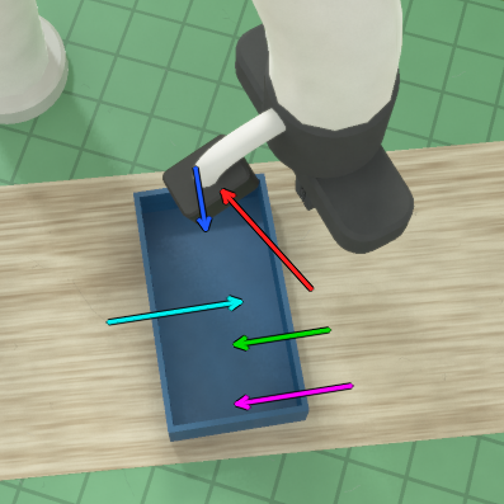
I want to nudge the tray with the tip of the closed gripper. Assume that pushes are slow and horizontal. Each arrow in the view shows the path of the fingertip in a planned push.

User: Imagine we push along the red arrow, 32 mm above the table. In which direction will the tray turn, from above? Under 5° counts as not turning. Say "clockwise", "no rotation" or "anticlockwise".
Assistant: anticlockwise
